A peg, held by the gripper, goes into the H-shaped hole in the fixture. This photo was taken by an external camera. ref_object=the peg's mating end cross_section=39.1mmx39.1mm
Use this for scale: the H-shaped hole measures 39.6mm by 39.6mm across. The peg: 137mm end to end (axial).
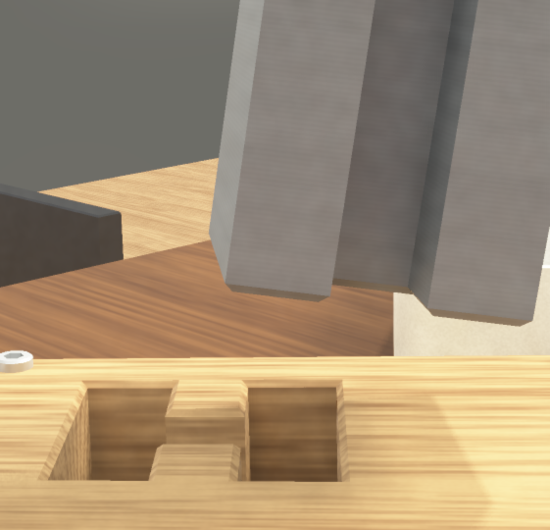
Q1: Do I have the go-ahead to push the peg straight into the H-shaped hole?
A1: No. Tilt the peg's tail end 9° to the left and 4° nearer to the camera, pivoting on its tip. Roll it 6° clockwise, as seen from its tail end. Shift the peg 22 mm to the left and 1 mm further from the camera. Then guide it straight in.
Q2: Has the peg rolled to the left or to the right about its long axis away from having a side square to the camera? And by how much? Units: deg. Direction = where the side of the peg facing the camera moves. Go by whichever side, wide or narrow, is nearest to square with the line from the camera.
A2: 10° right
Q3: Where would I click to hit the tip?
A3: [354, 280]
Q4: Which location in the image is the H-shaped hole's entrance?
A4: [201, 425]
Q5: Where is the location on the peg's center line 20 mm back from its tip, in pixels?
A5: [376, 138]
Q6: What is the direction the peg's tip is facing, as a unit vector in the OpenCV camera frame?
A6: [-0.12, 0.98, 0.19]
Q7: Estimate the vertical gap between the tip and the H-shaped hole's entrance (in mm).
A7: 22
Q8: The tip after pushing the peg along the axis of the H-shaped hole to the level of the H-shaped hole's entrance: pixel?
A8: [355, 427]
